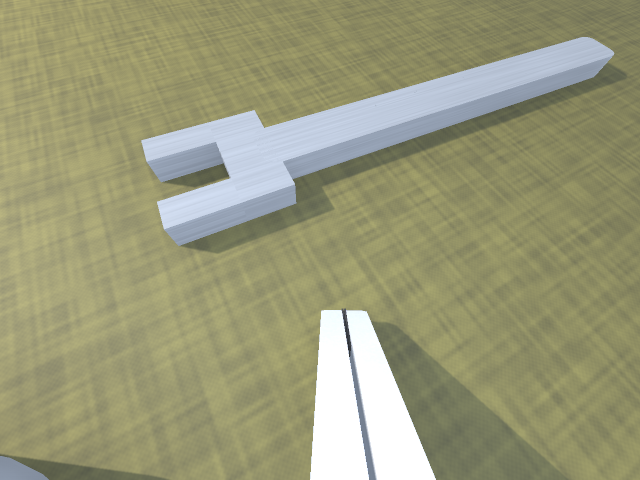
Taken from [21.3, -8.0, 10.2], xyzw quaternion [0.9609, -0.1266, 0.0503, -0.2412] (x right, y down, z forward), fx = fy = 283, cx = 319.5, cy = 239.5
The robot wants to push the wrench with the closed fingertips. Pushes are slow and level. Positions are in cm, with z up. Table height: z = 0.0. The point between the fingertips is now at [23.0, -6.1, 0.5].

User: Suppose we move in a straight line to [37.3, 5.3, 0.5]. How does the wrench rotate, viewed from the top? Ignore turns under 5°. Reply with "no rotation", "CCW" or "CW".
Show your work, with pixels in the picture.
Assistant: The push goes from [342, 317] to [510, 71].
In the picture, it goes mostly up.
The center of mass is at [401, 115].
The push's line passes right of the center of mass.
Pushing up, right of the center of mass, turns it counterclockwise.
Answer: CCW

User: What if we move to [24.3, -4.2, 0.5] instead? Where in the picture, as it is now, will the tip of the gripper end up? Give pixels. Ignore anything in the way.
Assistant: [359, 262]

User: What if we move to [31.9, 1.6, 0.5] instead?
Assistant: [460, 127]

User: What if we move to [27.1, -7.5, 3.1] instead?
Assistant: [517, 305]

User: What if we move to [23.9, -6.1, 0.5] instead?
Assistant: [365, 311]

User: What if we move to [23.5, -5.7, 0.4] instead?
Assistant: [352, 305]

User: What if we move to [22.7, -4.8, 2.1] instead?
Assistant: [326, 267]
